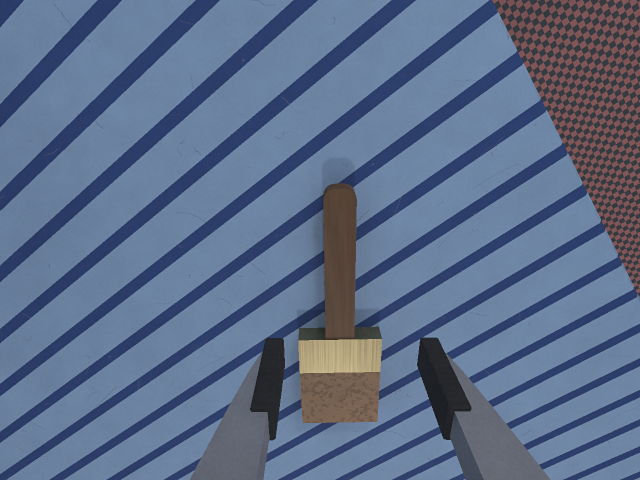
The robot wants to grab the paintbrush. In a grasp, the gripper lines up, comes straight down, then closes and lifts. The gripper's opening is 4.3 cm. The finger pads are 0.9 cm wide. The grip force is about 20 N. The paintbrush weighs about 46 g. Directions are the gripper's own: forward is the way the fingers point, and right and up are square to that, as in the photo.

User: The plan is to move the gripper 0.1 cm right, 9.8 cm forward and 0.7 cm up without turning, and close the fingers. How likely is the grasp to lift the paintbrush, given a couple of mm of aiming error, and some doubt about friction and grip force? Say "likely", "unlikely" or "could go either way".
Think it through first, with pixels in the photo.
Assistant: Open fingertips: (301, 227) and (378, 227)
Their height above the table: 0.8 cm
Way in: clear.
The fingers overlap it by 0.4 cm from their tips.
Width at the pads: 1.7 cm
Once gripped, the pads press on it head-on.
Weight: about 46 g
Center of mass: (339, 339), 7.8 cm horizontally from the middle of where it's gripped
The pads can hold that.
Answer: likely

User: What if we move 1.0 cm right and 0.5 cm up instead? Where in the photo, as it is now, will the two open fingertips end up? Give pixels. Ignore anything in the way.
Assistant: (316, 338) and (452, 337)

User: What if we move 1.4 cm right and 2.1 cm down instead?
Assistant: (328, 400) and (453, 400)
